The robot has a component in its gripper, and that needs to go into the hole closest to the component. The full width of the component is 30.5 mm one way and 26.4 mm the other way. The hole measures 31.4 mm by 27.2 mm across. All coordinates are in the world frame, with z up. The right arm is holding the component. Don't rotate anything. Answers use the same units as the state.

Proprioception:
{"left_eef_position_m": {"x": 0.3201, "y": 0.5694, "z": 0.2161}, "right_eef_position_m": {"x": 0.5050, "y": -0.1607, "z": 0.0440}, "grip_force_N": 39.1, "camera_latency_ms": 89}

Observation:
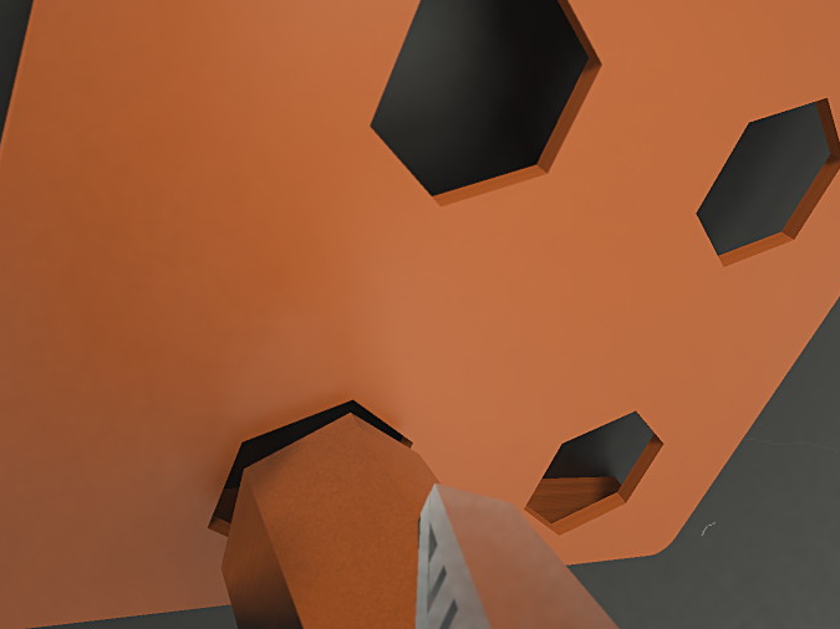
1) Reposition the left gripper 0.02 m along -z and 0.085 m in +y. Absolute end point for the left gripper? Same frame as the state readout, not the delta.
{"x": 0.3201, "y": 0.6544, "z": 0.1961}
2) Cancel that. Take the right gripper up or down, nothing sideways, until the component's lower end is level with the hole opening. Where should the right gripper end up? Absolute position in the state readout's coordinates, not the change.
{"x": 0.5050, "y": -0.1607, "z": 0.0404}
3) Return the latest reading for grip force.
39.1 N
